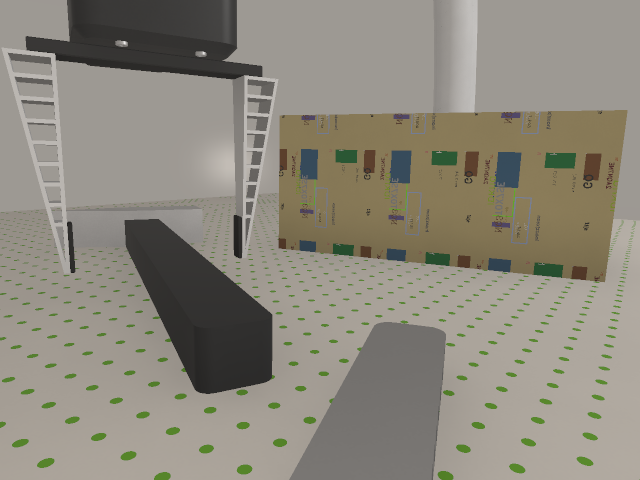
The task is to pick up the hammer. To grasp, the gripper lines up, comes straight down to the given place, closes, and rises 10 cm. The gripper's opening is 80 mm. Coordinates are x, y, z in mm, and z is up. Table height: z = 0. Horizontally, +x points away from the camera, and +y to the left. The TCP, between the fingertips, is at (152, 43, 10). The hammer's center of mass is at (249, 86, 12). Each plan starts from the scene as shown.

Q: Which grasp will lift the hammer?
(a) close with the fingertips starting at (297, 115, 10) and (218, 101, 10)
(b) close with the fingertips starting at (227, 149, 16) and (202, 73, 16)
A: (a)

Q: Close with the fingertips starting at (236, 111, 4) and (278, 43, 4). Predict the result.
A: It's held firmly, and lifts cleanly.

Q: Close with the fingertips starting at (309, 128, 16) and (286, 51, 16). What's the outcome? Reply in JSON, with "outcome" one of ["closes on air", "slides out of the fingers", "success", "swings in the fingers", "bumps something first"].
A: {"outcome": "slides out of the fingers"}

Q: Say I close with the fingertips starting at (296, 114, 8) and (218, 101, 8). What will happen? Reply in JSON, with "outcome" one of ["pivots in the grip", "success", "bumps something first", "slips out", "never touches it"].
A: {"outcome": "success"}

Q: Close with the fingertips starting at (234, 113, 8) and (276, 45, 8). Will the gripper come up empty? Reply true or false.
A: false

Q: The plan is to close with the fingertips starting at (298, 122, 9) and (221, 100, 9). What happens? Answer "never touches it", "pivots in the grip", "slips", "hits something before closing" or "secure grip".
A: secure grip
